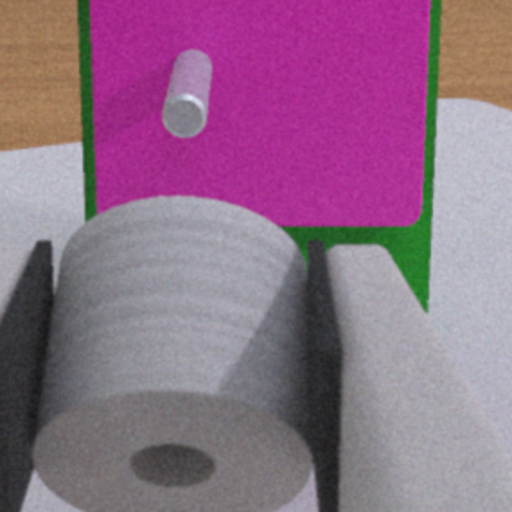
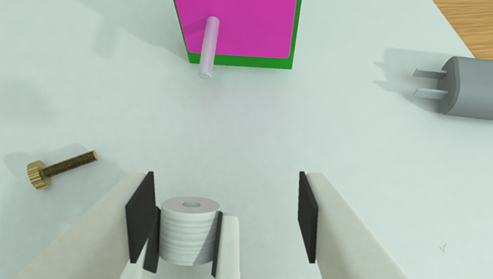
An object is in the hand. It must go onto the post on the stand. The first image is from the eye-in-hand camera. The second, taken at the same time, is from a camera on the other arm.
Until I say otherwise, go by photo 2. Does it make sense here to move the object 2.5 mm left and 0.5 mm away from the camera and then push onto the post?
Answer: Not yet. Swing the object's back end 5 deg left and 30 deg toward the camera, pivoting on its leading end. Then make that move, and guide it straight on.
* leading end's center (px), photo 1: [183, 274]
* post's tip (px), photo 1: [184, 117]
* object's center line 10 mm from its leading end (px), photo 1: [178, 366]
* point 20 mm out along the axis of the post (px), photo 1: [176, 158]
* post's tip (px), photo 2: [204, 76]
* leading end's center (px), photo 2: [191, 204]
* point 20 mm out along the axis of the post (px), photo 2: [198, 116]
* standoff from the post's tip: 58.3 mm
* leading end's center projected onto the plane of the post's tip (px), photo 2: [210, 76]
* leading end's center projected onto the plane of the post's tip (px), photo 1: [202, 116]

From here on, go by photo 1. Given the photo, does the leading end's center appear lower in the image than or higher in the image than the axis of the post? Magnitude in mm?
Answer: 0.0 mm

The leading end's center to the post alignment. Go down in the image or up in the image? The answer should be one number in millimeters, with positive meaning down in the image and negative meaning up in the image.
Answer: 0.0
